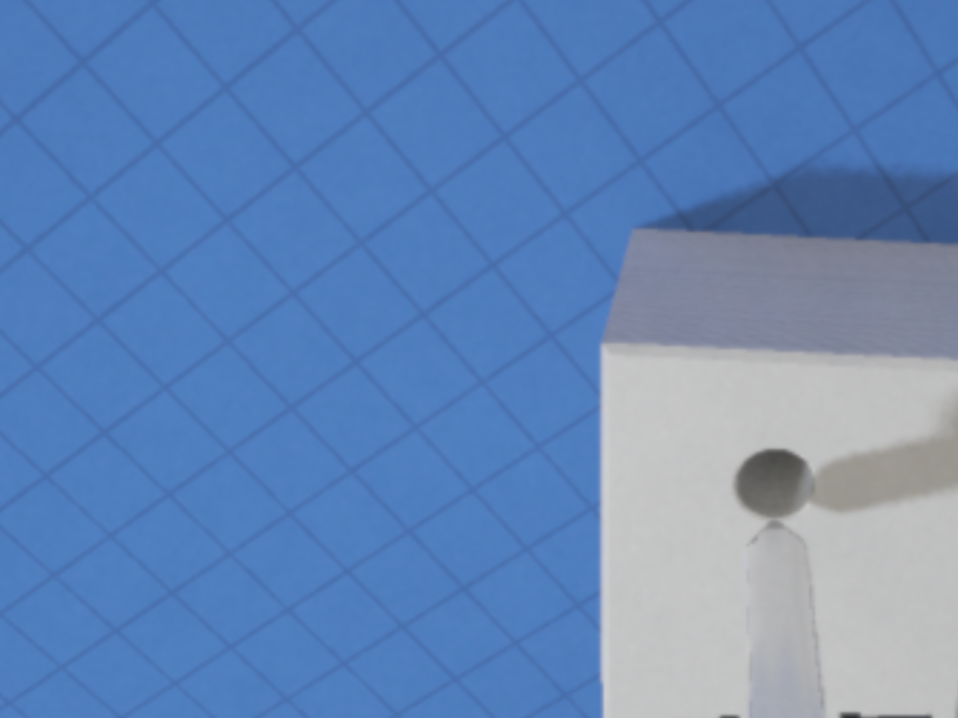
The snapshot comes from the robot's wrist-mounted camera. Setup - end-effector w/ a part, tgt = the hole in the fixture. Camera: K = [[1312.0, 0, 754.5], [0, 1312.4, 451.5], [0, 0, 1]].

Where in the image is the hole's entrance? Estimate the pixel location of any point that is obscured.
(775, 485)
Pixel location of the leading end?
(774, 526)
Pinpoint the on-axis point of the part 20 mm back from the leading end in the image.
(780, 610)
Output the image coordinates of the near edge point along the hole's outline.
(774, 450)
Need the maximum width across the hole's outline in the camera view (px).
79
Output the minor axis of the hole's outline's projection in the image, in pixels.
69
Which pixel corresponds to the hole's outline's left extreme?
(735, 486)
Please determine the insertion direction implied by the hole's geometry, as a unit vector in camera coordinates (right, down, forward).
[0.00, -0.47, 0.88]
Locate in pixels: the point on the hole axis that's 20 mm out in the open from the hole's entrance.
(777, 562)
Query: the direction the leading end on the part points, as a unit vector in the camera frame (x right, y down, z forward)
[-0.02, -0.47, 0.88]
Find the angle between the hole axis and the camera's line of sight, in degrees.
29
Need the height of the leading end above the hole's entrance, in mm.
6.7
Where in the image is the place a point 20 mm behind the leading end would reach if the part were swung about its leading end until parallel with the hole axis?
(776, 610)
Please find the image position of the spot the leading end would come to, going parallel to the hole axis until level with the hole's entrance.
(774, 502)
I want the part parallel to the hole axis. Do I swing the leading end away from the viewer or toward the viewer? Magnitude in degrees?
0 degrees
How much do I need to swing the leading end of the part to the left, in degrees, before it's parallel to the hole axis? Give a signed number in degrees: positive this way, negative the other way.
-1
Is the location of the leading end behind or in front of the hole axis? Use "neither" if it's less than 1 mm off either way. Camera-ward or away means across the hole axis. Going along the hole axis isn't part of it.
behind
